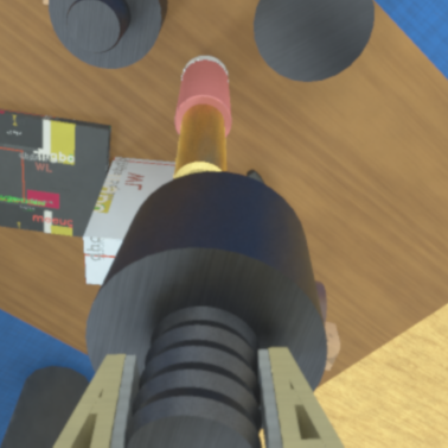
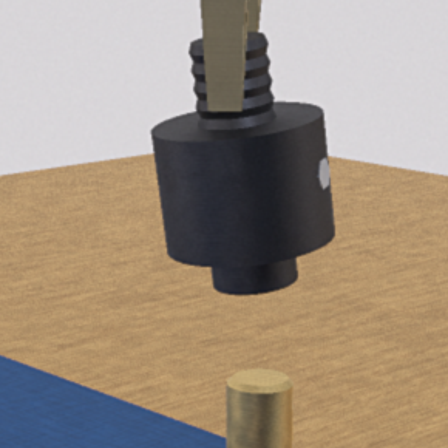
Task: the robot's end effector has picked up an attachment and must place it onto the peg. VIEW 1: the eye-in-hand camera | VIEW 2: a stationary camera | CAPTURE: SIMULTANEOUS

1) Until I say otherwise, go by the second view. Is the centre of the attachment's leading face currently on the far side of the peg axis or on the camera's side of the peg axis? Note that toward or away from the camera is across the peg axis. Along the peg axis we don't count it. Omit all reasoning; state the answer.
far side

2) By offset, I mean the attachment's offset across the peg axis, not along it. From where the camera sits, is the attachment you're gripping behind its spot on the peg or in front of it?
Behind

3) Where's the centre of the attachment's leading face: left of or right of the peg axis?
left

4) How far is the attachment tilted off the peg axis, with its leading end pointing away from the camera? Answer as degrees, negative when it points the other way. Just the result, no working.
3.4

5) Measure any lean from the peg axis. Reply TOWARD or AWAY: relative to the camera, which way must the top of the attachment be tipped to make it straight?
AWAY

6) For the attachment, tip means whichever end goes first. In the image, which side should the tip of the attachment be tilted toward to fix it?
Left
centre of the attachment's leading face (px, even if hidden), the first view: (219, 229)
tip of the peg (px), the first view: (200, 188)
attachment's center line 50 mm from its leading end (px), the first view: (207, 331)
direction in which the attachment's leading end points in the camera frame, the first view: [0.07, -0.38, 0.92]
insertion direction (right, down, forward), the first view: [0.00, -0.49, 0.87]
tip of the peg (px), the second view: (260, 377)
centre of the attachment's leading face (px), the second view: (255, 281)
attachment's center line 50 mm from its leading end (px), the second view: (239, 140)
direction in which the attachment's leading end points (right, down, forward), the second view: [0.12, 0.94, 0.32]
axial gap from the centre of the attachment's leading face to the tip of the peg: 32.0 mm
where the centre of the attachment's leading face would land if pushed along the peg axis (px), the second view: (254, 370)
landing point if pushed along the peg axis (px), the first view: (218, 182)

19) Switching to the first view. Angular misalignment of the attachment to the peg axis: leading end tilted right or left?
right

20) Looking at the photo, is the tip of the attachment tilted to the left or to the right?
To the right.
